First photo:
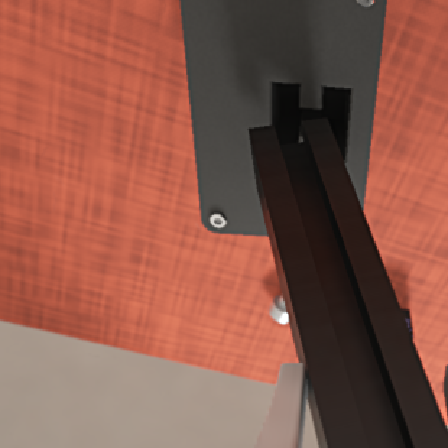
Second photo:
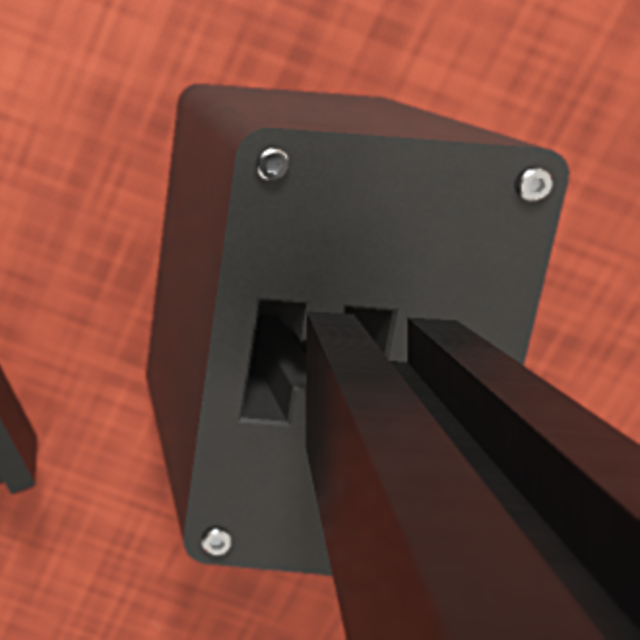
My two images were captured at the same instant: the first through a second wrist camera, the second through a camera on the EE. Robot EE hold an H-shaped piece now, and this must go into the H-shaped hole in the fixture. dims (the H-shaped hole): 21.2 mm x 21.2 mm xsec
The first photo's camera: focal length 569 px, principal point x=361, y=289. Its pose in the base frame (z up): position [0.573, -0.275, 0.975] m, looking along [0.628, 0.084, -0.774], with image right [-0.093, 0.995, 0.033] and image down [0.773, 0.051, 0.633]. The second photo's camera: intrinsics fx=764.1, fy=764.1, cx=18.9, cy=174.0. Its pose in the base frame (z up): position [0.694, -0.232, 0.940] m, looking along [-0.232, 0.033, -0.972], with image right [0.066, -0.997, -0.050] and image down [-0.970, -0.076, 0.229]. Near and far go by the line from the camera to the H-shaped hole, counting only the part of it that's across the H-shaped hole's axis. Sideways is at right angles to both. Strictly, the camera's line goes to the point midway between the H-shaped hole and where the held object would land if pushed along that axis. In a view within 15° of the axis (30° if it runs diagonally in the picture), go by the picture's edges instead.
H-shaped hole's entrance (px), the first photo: x=310, y=123
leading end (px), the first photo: x=289, y=151
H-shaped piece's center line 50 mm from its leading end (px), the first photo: x=334, y=298
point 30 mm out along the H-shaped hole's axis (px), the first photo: x=305, y=175
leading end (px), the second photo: x=377, y=382
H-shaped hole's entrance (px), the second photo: x=316, y=366
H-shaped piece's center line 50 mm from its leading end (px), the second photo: x=472, y=532
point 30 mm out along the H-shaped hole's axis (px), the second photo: x=395, y=481
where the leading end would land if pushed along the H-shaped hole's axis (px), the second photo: x=350, y=349
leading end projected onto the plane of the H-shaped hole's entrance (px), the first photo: x=292, y=134

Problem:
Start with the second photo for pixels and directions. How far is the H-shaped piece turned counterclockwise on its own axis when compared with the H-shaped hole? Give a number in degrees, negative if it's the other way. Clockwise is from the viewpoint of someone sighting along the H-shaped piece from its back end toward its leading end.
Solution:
5

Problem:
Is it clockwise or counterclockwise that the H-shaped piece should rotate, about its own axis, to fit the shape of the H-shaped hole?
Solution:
clockwise

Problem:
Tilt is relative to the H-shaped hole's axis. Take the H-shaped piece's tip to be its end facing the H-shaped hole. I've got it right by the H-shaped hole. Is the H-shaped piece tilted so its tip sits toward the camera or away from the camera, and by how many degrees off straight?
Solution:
Tip away from the camera, 19°

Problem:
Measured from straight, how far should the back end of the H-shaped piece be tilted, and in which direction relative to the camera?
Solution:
19°, away from the camera

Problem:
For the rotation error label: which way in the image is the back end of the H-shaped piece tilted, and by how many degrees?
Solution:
Left, 3°
